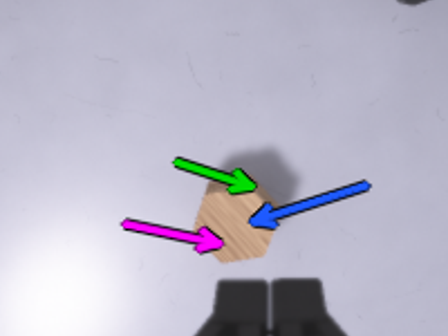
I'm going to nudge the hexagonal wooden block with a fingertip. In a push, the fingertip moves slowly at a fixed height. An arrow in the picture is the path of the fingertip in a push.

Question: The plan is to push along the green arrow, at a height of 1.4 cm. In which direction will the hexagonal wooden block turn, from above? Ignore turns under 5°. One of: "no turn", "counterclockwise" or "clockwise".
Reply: clockwise

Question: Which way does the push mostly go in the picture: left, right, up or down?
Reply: right
